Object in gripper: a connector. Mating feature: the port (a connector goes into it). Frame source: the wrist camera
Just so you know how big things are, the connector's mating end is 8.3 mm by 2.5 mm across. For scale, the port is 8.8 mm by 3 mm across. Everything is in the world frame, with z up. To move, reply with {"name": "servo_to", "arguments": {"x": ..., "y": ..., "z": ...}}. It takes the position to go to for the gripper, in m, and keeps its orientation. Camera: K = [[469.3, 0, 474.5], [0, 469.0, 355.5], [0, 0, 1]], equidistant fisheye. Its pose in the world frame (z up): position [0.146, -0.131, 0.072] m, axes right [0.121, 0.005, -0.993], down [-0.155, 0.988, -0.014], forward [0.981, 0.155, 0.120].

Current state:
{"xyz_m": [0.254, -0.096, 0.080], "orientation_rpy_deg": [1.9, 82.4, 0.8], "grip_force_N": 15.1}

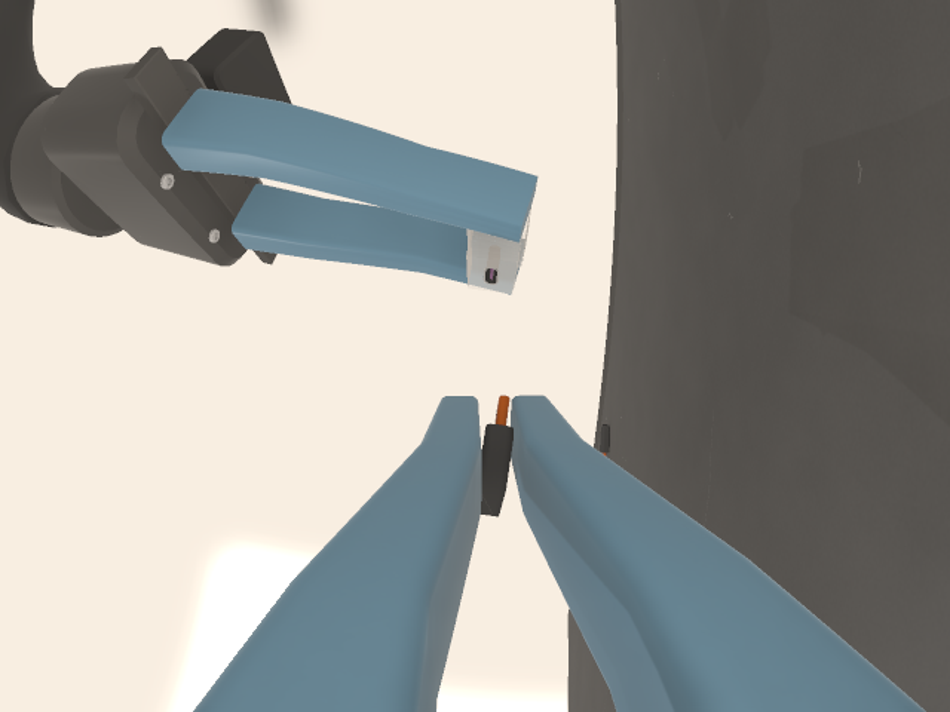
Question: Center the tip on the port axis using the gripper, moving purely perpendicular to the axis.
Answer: {"name": "servo_to", "arguments": {"x": 0.256, "y": -0.096, "z": 0.088}}
